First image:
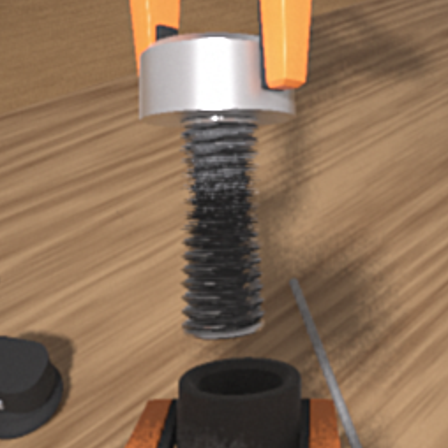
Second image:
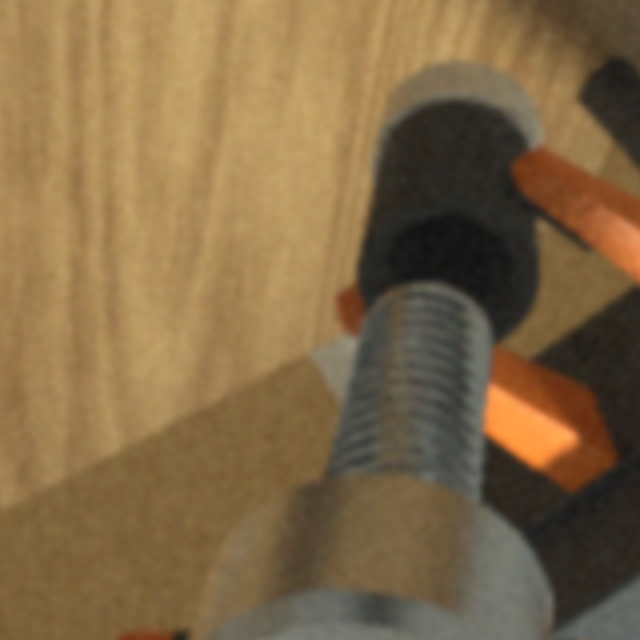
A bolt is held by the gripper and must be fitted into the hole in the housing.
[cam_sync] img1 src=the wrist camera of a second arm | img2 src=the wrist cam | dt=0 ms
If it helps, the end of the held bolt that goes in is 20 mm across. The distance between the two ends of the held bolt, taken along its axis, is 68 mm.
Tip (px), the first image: [224, 329]
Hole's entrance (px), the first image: [240, 375]
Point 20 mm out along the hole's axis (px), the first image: [241, 289]
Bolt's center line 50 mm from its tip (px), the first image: [219, 121]
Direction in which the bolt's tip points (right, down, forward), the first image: [0.04, 0.99, -0.13]
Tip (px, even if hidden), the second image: [427, 337]
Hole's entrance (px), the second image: [448, 279]
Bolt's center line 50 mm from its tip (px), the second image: [381, 608]
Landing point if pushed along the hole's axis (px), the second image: [431, 296]
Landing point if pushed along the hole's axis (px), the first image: [223, 376]

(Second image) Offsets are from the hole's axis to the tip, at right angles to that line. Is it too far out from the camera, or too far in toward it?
Too far out from the camera, 3 mm.

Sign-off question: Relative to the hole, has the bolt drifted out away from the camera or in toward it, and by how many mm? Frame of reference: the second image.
Out away from the camera, 3 mm

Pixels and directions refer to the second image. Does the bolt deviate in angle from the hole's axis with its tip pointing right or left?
Right

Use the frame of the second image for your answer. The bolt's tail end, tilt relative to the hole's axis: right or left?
Left

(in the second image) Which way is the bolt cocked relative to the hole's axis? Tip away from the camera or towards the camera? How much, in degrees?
Towards, 1.3°

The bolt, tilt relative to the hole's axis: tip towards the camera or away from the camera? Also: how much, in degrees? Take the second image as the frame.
Towards, 1.3°

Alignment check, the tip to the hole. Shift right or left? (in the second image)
Right
